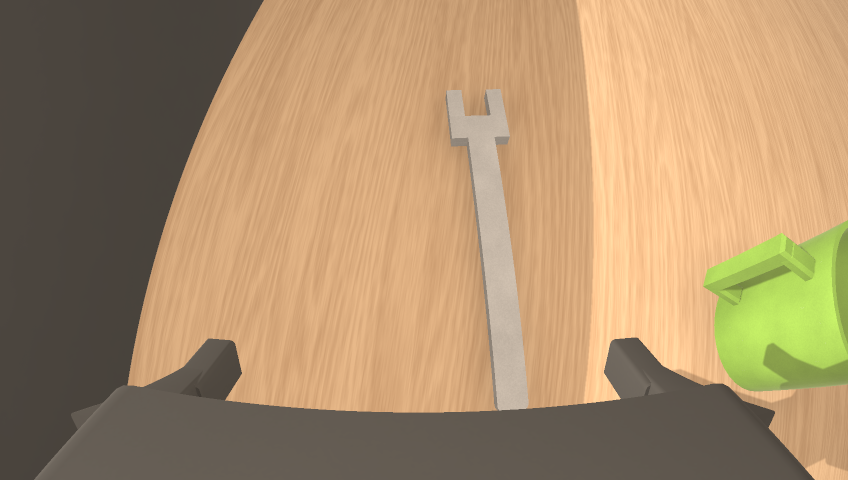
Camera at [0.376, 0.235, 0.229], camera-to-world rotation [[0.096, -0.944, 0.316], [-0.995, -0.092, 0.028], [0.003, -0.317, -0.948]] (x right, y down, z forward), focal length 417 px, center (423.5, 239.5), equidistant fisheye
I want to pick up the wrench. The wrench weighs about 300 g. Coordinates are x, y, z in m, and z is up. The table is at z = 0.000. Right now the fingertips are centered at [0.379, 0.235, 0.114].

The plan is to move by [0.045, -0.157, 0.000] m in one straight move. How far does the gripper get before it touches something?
All the way
